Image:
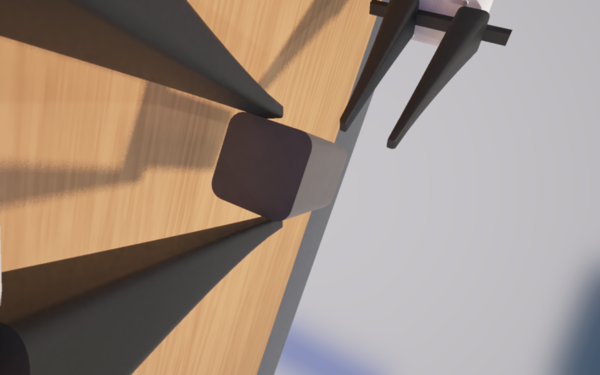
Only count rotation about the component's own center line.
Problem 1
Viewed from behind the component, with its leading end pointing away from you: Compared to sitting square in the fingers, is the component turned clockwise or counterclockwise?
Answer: Clockwise
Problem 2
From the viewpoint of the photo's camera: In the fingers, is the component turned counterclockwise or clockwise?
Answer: Clockwise
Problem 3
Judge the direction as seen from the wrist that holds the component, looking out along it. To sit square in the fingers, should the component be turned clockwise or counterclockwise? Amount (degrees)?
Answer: Counterclockwise, 19.0°
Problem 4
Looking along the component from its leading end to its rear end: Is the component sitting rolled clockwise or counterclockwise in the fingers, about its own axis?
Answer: Counterclockwise
